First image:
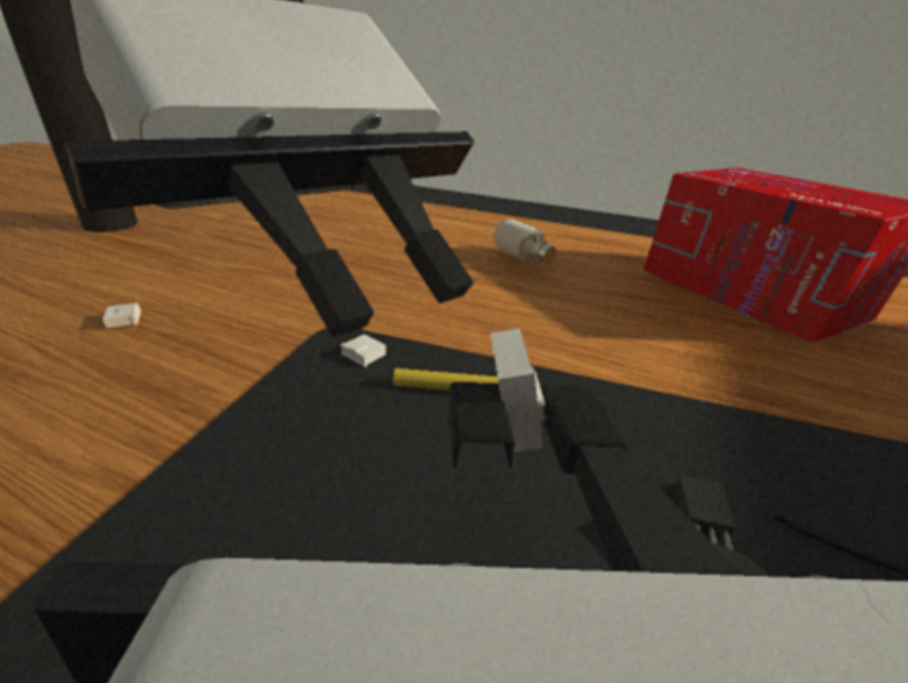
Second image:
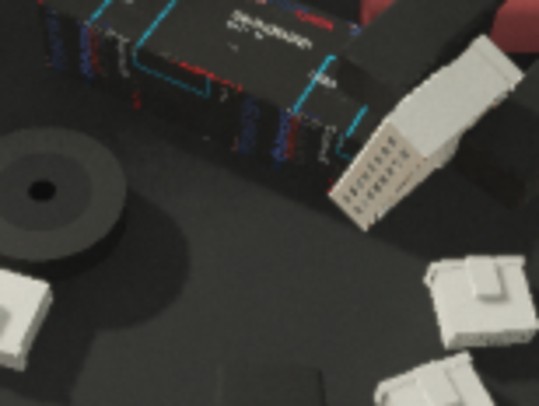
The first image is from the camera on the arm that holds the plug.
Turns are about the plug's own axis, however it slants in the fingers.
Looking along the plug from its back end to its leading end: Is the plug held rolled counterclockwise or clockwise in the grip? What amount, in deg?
counterclockwise, 15 degrees
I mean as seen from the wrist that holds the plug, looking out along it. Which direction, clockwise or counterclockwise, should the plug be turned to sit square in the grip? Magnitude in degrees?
clockwise, 15 degrees
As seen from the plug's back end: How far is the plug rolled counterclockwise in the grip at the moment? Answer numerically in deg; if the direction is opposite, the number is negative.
15
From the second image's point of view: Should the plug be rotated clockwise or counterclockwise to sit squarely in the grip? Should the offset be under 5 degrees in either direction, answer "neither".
counterclockwise
